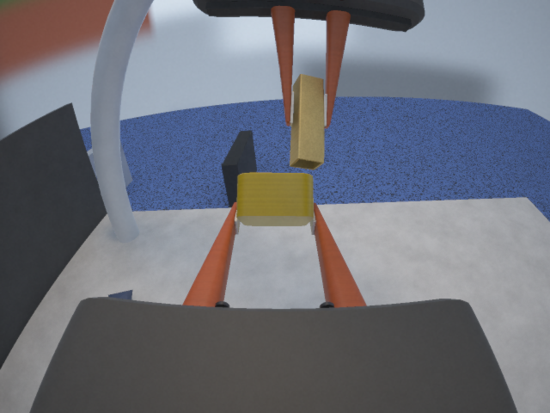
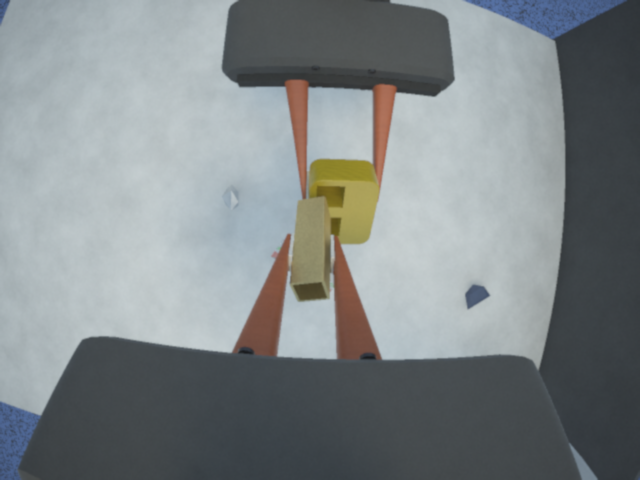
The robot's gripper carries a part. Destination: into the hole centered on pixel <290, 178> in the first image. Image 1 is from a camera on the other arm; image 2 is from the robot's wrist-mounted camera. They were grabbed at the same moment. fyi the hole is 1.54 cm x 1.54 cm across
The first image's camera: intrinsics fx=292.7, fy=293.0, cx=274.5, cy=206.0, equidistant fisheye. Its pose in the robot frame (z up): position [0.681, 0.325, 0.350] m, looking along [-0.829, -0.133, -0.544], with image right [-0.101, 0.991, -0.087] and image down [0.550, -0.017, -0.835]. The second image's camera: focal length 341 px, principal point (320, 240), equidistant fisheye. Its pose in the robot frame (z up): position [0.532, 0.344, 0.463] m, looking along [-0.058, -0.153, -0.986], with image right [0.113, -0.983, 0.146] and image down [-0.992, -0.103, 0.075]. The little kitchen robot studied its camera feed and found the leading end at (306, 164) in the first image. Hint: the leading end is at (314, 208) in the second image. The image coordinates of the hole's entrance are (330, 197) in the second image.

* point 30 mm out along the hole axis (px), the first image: (289, 126)
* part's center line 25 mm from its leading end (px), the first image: (307, 123)
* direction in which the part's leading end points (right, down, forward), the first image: [-0.05, 0.98, -0.18]
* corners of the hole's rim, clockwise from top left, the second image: (316, 185), (345, 186), (342, 207), (315, 207)
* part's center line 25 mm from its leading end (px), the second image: (312, 243)
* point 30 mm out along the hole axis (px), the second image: (333, 236)
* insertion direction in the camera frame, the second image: [-0.03, -0.73, 0.68]
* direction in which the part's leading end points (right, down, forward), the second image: [0.02, -0.74, 0.68]
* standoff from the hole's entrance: 8.3 mm
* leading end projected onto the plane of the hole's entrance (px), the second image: (313, 198)
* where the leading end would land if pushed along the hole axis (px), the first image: (306, 179)
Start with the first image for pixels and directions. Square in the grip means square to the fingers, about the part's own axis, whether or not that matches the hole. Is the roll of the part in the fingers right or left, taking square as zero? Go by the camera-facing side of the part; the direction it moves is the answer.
right
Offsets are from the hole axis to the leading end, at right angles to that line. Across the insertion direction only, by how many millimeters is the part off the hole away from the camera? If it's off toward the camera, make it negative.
+2.2 mm
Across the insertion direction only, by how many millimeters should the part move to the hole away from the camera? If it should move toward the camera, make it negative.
-2.2 mm
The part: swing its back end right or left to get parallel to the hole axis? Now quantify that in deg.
3 deg left
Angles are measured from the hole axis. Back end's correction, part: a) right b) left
b
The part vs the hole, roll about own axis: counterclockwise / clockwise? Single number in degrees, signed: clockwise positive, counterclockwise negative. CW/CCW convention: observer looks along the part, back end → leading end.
-15
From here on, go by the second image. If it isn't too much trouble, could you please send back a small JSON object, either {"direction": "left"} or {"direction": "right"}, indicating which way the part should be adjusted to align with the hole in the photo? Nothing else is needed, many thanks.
{"direction": "right"}
